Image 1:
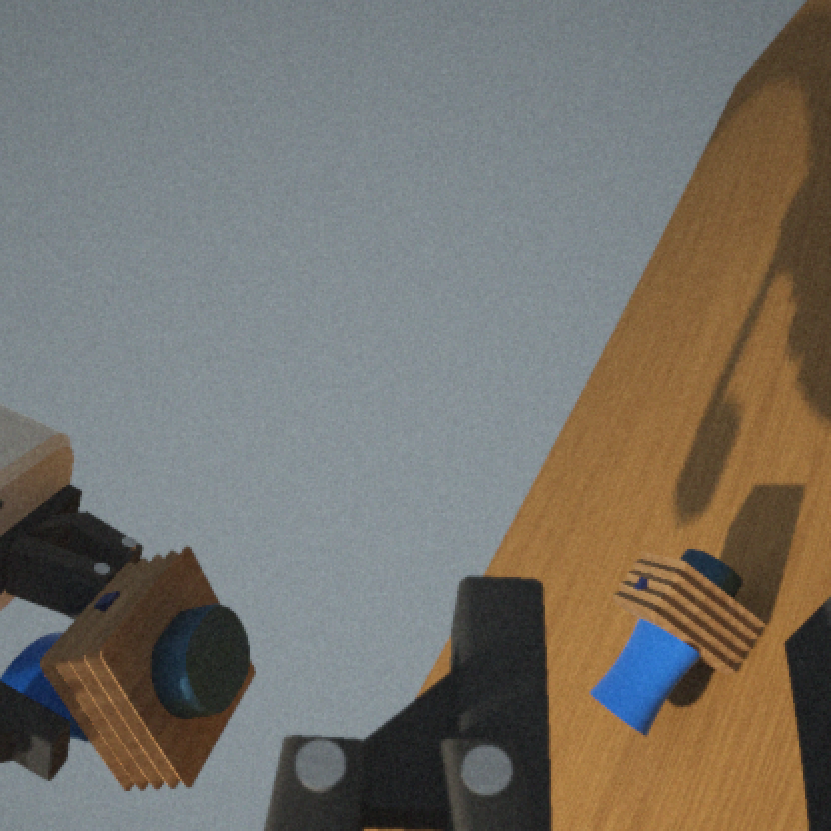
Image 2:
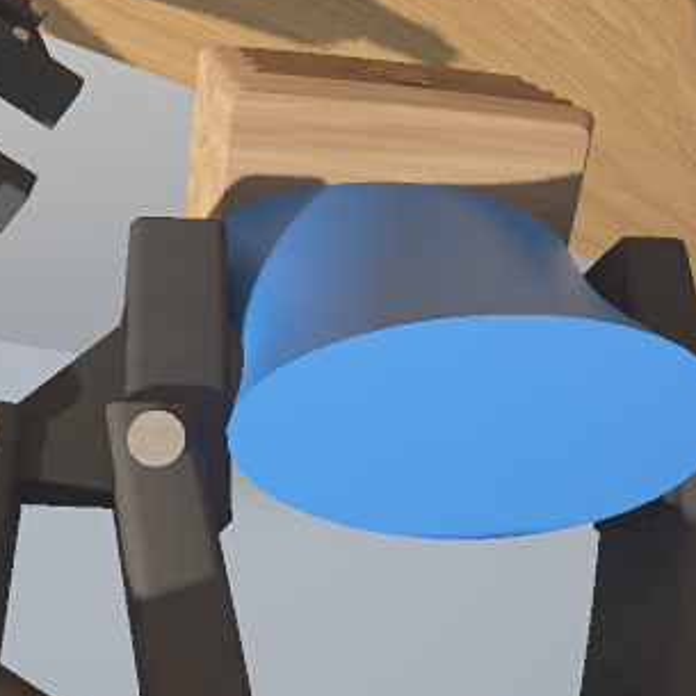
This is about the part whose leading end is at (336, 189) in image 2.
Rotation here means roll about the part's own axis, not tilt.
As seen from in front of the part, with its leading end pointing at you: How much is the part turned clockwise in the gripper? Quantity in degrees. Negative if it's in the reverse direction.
-2
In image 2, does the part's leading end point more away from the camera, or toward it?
away
